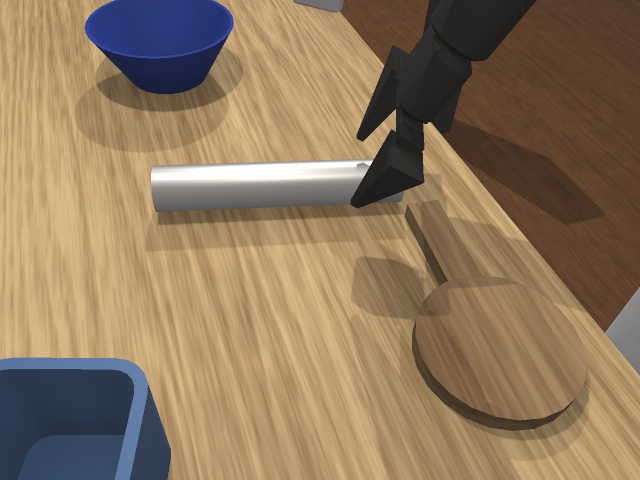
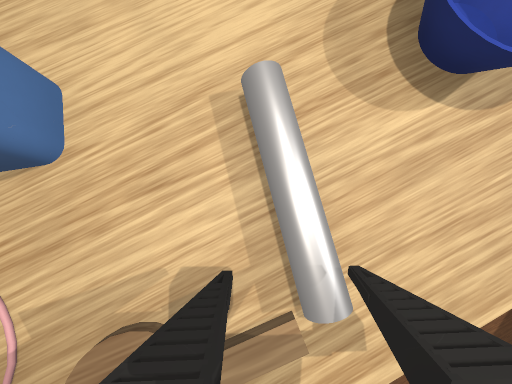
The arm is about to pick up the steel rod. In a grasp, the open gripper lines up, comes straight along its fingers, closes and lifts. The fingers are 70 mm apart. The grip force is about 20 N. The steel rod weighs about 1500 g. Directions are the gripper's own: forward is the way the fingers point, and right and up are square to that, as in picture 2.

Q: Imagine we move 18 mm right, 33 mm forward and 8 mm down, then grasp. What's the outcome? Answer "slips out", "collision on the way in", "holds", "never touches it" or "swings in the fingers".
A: swings in the fingers

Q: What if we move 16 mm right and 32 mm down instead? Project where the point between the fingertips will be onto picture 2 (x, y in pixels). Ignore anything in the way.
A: (313, 312)

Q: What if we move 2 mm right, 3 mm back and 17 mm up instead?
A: (295, 250)

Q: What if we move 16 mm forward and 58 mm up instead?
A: (287, 173)
